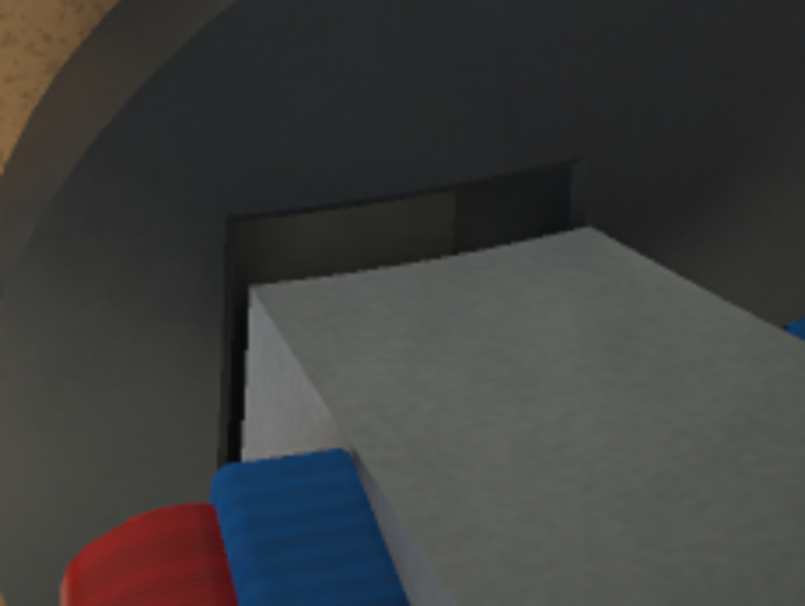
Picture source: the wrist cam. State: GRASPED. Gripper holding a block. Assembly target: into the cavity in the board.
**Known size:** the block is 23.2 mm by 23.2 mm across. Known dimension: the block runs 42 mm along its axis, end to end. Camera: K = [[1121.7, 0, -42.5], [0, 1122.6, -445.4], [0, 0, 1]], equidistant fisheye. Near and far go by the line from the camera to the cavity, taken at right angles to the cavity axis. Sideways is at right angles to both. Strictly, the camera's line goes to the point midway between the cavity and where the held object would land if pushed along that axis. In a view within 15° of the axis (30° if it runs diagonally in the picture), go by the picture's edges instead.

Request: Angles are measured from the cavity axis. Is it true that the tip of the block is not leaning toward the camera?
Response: Yes
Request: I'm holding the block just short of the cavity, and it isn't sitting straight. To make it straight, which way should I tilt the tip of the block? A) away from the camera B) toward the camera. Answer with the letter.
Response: B
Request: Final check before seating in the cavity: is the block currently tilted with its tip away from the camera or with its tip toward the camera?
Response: It is tilted with its tip 2° away from the camera.
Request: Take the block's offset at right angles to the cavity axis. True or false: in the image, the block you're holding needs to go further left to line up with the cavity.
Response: False
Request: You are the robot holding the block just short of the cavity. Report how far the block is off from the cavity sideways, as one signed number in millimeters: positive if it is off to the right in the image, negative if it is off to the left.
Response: -1.8 mm
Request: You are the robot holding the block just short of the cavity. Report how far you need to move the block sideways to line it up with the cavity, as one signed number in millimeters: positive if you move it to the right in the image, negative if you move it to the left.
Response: +1.8 mm
